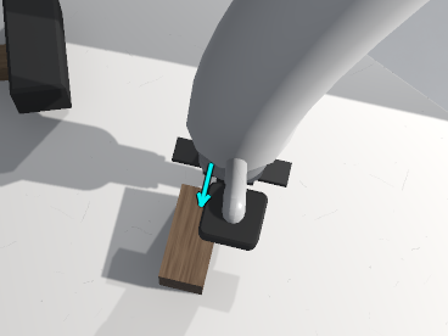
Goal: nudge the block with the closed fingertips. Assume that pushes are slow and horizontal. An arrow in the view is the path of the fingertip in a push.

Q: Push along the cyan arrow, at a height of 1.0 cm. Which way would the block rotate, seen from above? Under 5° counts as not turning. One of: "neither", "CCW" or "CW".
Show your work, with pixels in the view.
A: The push goes from (211, 164) to (201, 204).
In the view, it goes mostly down.
The center of mass is at (191, 239).
The push's line passes through the center of mass.
Pushing down, through the center of mass, slides it with almost no turn.
Answer: neither
